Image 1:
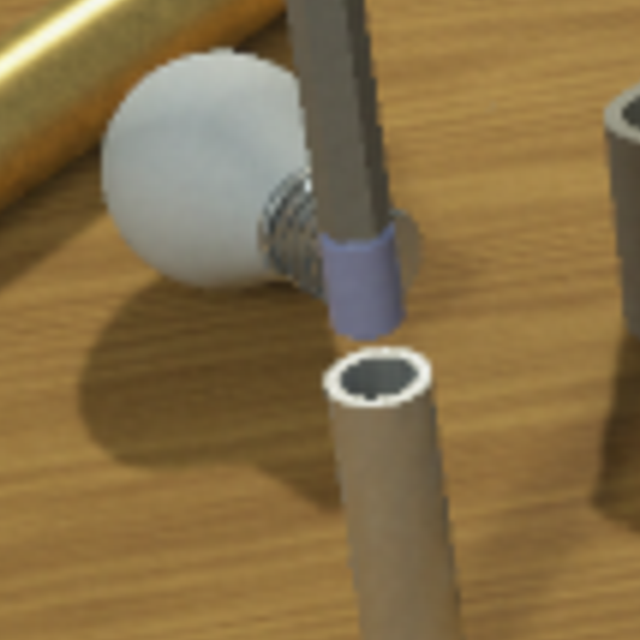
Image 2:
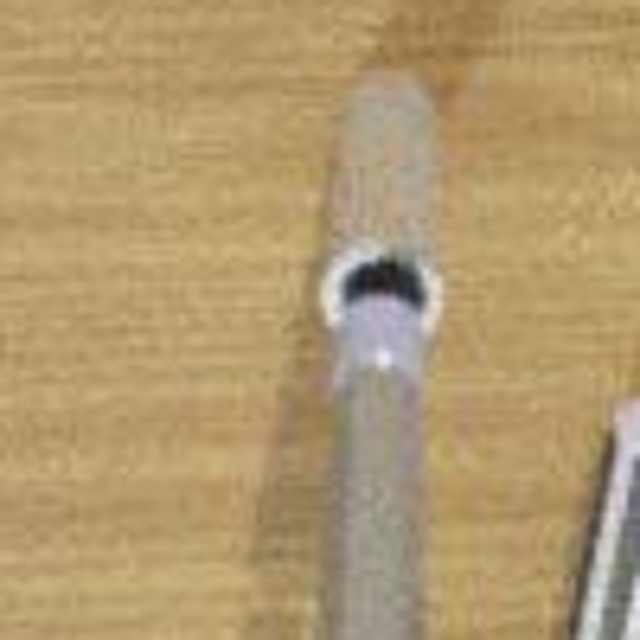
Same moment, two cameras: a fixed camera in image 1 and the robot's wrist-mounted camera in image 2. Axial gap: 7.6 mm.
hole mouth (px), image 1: [378, 377]
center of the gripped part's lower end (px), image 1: [369, 324]
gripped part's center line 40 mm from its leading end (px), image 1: [330, 39]
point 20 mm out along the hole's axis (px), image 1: [359, 238]
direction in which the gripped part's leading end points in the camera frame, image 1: [0.06, 0.82, 0.57]
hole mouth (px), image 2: [383, 297]
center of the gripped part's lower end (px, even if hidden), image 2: [379, 330]
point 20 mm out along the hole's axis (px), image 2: [380, 390]
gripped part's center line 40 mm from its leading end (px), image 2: [372, 548]
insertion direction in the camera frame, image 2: [0.02, -0.54, 0.84]
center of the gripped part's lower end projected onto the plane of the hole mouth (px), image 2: [380, 296]
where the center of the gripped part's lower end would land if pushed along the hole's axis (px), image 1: [376, 376]

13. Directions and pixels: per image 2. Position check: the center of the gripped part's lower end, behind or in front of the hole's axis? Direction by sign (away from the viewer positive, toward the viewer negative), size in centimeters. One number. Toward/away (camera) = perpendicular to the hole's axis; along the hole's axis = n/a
-0.01

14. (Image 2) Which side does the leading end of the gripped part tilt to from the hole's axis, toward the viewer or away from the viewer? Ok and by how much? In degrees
0°
